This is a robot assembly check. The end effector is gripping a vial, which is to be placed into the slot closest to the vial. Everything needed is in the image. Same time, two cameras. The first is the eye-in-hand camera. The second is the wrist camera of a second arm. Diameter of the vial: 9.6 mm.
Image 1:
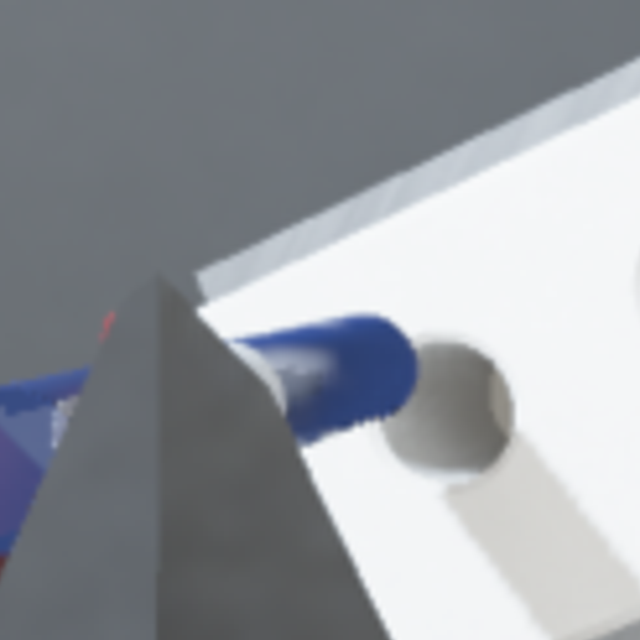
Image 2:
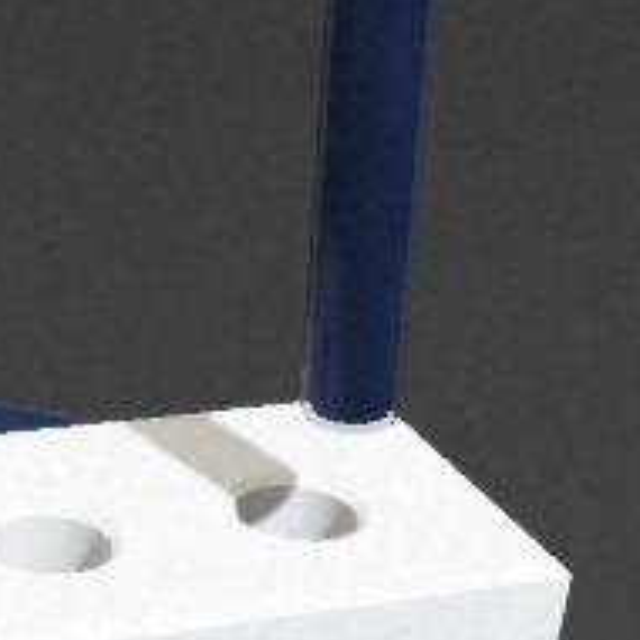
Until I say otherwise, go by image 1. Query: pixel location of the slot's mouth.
[443, 412]
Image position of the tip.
[365, 366]
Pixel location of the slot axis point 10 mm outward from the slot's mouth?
[411, 417]
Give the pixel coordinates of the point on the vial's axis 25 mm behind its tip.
[291, 387]
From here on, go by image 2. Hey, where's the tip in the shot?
[349, 416]
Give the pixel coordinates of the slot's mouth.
[297, 506]
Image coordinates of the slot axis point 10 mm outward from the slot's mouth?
[310, 416]
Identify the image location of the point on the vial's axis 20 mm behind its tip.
[364, 215]
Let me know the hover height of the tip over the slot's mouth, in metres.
0.0124
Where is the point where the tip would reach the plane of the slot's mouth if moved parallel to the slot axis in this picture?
[332, 529]
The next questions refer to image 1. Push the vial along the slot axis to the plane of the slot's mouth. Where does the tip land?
[406, 361]
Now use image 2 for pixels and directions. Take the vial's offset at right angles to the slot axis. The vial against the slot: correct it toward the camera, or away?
away
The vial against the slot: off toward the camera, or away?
toward the camera
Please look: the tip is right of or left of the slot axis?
right
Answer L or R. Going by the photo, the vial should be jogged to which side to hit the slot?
L
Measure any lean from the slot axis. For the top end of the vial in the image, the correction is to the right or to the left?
right
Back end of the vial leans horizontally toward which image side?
Left
